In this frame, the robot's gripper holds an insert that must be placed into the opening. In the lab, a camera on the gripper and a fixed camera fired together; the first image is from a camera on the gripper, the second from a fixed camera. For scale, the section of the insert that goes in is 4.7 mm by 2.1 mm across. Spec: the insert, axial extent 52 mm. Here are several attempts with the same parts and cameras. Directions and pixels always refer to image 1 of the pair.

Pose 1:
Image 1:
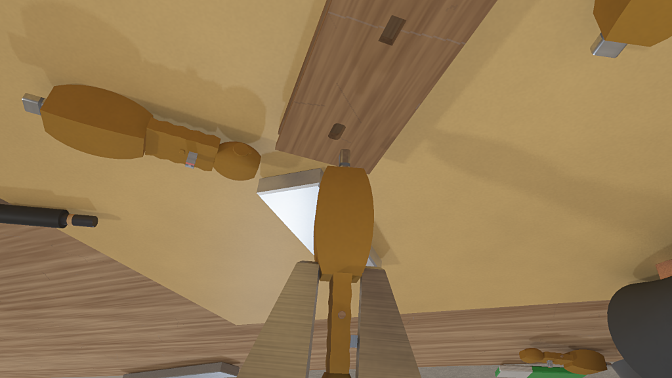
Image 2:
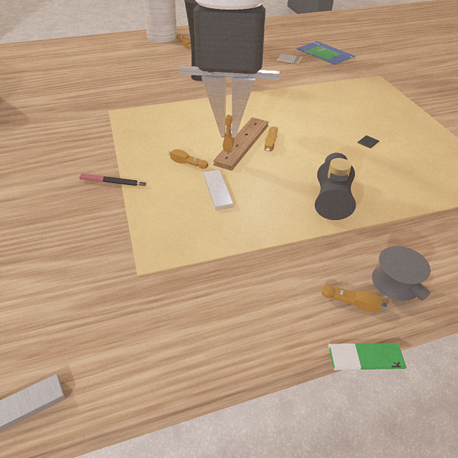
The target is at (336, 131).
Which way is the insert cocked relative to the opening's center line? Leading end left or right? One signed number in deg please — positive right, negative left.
-2

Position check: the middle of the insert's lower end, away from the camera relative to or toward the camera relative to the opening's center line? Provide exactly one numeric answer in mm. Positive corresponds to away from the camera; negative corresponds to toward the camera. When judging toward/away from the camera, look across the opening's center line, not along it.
-1

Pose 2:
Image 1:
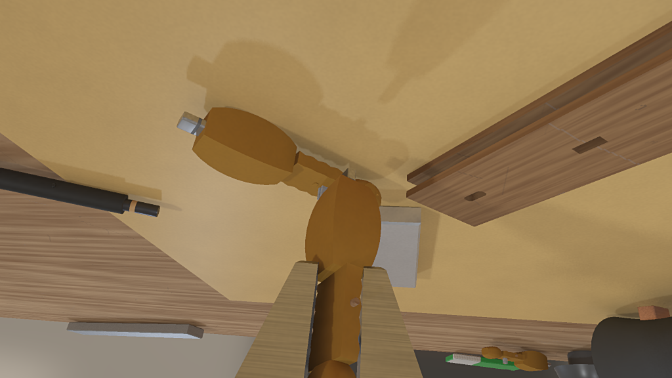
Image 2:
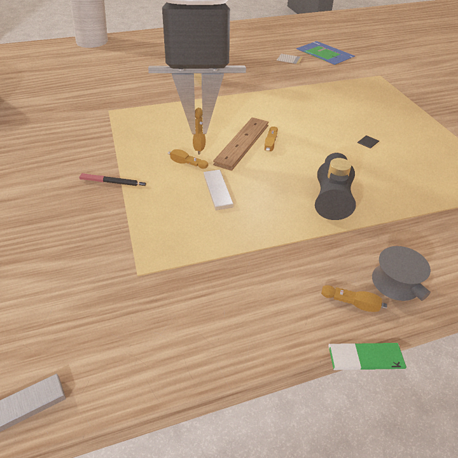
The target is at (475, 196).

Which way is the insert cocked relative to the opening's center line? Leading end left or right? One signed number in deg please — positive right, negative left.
-3

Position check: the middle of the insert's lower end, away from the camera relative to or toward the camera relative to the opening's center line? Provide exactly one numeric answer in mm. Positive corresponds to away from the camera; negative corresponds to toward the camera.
-12

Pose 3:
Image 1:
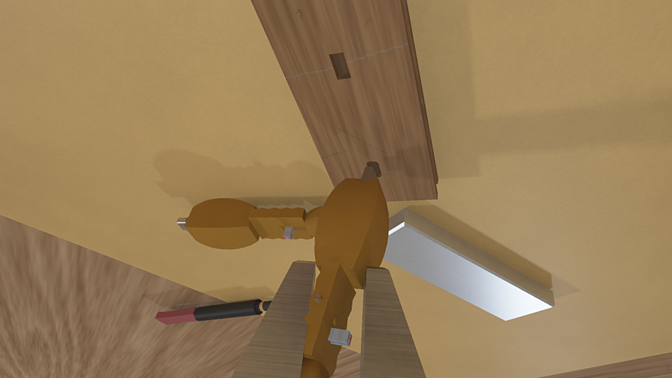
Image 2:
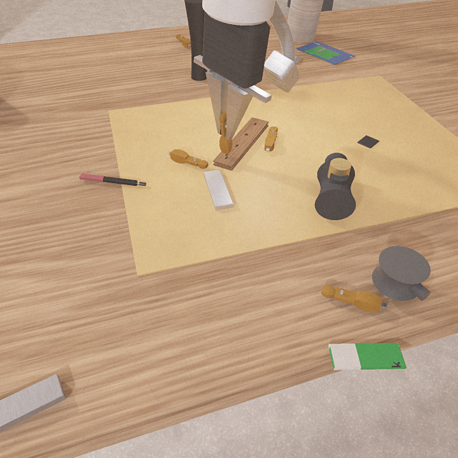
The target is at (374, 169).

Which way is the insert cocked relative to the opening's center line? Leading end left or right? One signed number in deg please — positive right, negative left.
6

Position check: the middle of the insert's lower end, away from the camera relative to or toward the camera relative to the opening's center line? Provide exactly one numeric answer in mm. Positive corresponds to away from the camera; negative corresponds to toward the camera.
-1

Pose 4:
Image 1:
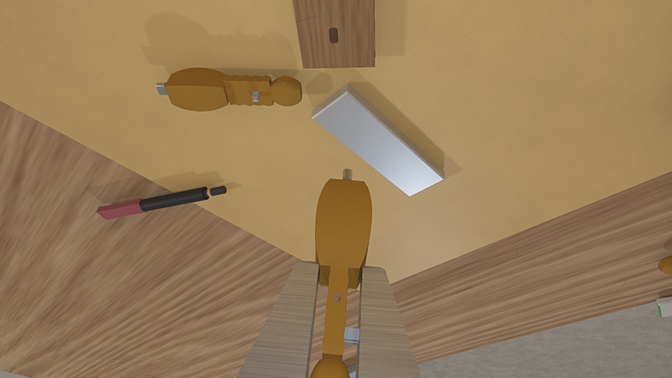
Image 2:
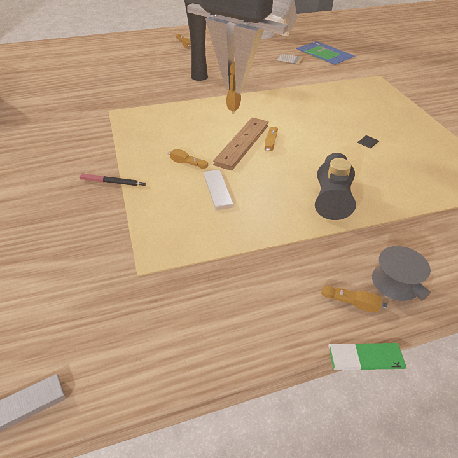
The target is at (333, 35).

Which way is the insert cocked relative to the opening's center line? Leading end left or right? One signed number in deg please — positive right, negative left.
0

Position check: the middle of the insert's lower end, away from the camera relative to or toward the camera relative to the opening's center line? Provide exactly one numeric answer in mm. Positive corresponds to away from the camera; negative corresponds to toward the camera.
-1

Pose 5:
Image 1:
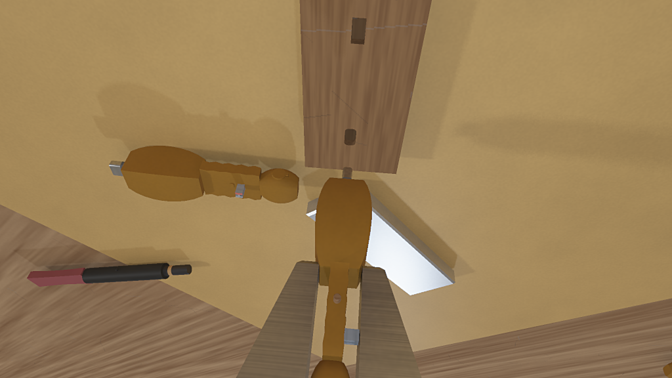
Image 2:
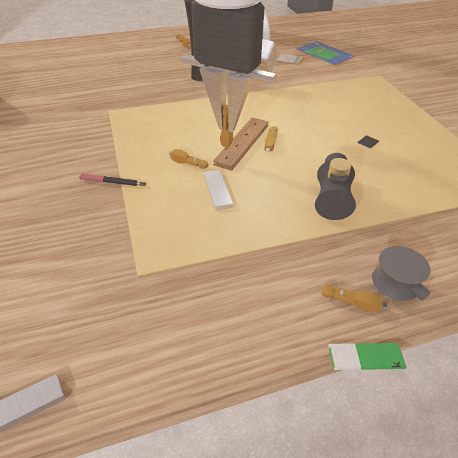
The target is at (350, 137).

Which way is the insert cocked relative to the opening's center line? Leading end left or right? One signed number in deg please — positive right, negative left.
0

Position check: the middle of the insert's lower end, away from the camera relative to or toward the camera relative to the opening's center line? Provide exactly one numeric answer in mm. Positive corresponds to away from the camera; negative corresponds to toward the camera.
0

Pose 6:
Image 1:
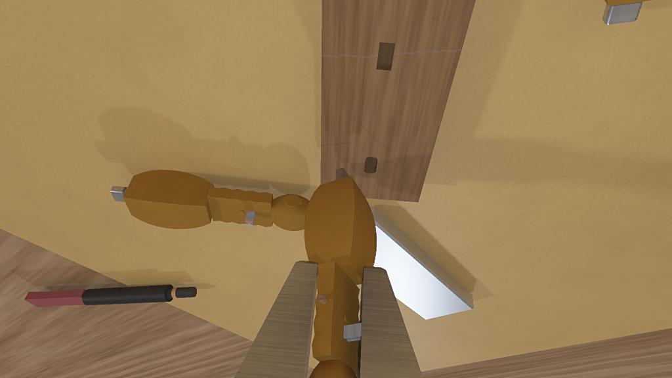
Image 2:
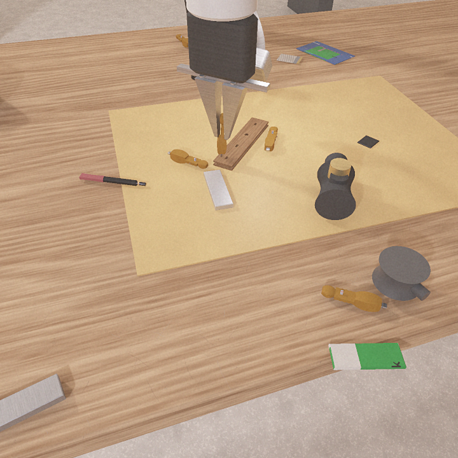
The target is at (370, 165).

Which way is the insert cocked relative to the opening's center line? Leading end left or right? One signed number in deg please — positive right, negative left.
-2

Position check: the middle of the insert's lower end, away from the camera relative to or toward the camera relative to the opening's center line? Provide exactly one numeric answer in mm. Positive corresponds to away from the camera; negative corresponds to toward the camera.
2
